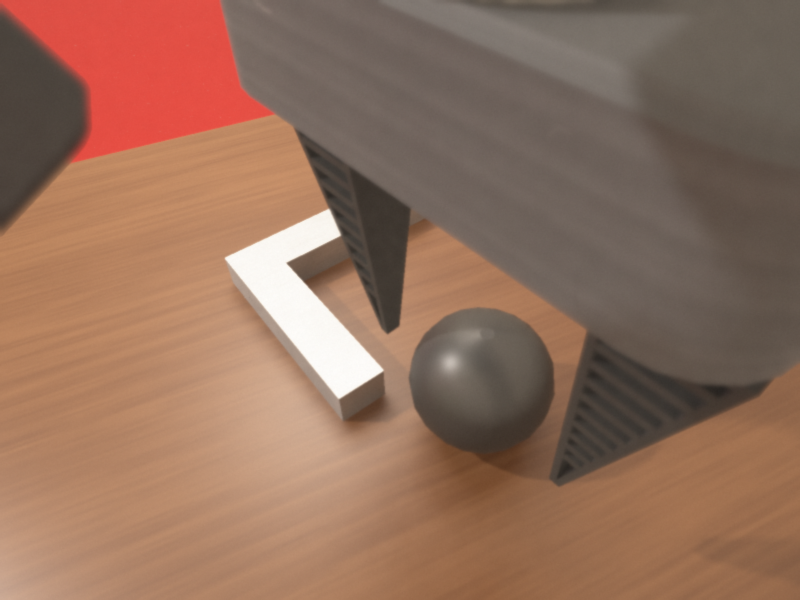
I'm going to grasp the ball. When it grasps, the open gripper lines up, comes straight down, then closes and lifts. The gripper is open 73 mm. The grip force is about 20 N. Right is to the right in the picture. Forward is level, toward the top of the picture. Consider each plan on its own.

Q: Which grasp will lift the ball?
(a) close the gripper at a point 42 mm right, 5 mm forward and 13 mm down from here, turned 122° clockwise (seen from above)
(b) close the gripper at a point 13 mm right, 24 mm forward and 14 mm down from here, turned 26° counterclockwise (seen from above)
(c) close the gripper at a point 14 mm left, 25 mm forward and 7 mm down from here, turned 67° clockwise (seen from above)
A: (b)

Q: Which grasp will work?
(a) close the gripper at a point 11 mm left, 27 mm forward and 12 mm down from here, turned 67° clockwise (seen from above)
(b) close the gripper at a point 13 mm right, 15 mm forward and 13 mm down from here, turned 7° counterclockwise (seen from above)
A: (b)
